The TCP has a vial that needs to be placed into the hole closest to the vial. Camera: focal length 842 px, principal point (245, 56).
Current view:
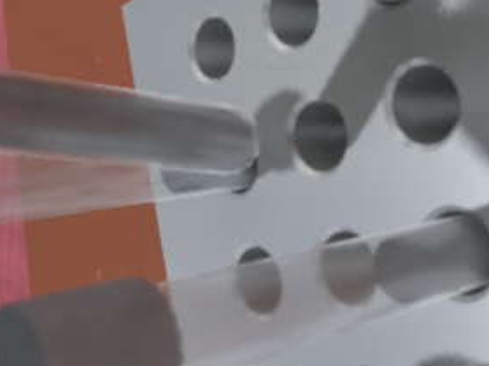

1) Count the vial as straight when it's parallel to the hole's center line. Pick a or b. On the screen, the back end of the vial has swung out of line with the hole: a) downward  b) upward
b
